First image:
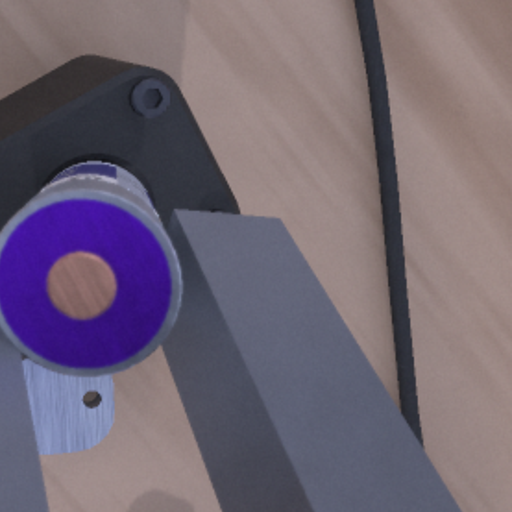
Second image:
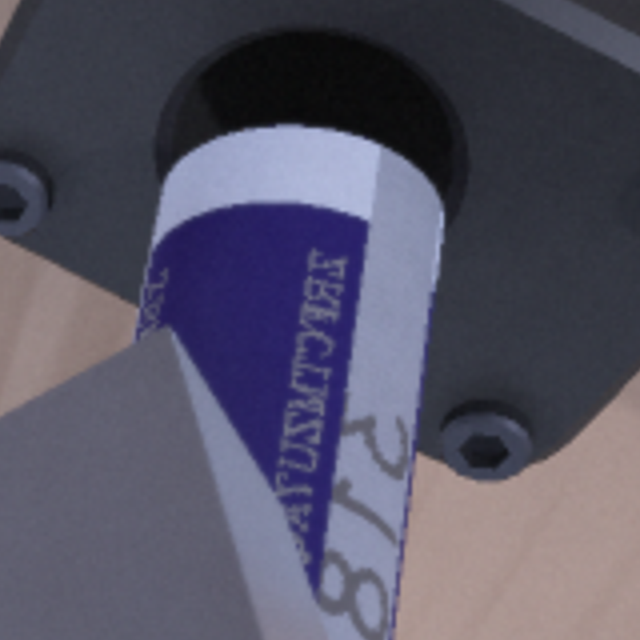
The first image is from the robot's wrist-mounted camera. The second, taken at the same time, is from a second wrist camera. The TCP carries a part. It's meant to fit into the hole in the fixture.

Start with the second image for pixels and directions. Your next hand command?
Swing the part's back end 6 deg left and 17 deg towards the camera, pivoting on its tip. Move the part 1.0 mm towards the camera. Then push it straight in.
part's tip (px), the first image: (94, 217)
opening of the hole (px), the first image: (94, 214)
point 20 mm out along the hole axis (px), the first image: (131, 245)
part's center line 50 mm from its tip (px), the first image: (86, 261)
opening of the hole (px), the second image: (307, 163)
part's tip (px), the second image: (299, 211)
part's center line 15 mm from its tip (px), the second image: (269, 403)
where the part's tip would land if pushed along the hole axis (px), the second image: (310, 177)
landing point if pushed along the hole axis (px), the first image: (88, 211)

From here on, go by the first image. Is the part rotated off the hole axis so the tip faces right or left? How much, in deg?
right, 16 deg

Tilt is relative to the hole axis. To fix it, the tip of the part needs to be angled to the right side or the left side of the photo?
It needs to be angled to the left side.
